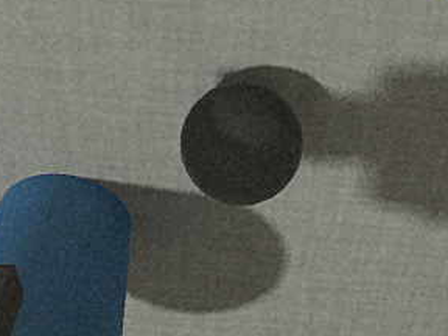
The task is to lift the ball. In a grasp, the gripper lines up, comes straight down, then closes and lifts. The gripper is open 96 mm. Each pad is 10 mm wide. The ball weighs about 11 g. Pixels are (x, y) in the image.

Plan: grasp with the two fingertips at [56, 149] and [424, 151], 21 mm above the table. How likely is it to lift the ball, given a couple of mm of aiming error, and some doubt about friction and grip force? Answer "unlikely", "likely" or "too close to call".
too close to call
